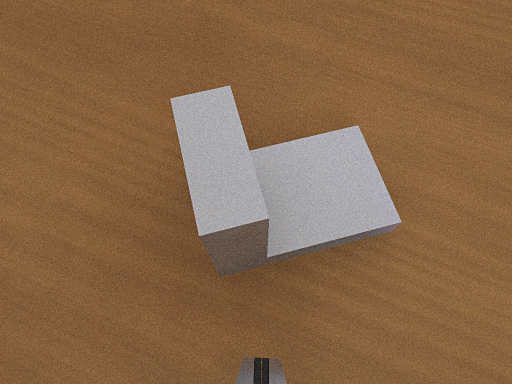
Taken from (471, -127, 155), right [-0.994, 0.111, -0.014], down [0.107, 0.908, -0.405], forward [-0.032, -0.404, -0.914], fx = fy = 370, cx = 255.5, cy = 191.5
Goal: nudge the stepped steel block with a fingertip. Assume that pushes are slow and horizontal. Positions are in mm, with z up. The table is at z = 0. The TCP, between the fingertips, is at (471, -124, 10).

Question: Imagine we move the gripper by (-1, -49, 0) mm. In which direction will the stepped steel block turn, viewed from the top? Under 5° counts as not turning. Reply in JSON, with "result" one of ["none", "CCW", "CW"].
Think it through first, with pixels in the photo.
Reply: The push goes from (261, 363) to (249, 232).
In the photo, it goes mostly up.
The center of mass is at (261, 192). Projected to the push's height, it's at (261, 201).
The push's line passes left of the center of mass.
Pushing up, left of the center of mass, turns it clockwise.
Answer: {"result": "CW"}

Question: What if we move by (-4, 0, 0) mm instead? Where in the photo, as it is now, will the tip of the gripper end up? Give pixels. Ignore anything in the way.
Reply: (271, 362)

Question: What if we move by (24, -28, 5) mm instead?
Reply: (189, 288)

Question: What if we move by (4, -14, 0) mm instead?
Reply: (245, 323)
